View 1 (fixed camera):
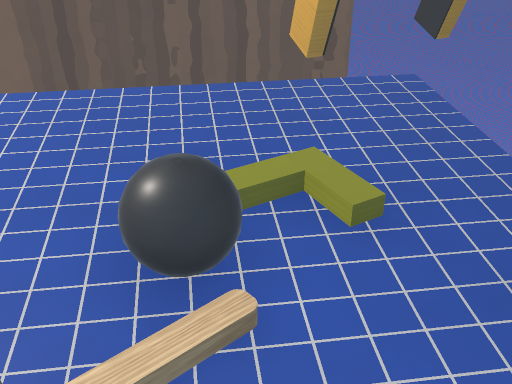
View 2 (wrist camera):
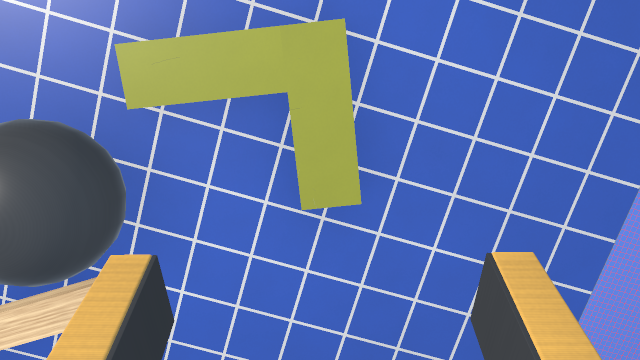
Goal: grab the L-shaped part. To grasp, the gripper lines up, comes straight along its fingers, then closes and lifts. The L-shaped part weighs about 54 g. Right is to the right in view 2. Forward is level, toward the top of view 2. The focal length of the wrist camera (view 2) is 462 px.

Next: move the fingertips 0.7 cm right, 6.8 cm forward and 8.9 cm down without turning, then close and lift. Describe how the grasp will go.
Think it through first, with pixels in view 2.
Open fingertips: (247, 15) and (430, 13)
Their height above the table: 2.5 cm
Way in: clear.
Between the pads: nothing. They close 0.6 cm short of it.
Answer: The fingers miss it, and close on air.

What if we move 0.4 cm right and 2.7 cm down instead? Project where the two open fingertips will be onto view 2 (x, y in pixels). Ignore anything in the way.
(210, 245) and (457, 243)

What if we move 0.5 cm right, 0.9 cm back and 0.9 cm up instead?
(178, 348) and (512, 346)

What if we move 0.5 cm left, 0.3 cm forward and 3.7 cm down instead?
(188, 223) and (420, 222)

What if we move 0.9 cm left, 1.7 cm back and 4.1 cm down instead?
(184, 280) and (403, 278)

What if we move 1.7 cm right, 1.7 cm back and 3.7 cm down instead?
(265, 284) and (488, 283)

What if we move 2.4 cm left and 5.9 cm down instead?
(153, 212) and (353, 211)

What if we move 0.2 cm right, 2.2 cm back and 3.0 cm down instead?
(213, 311) and (445, 309)
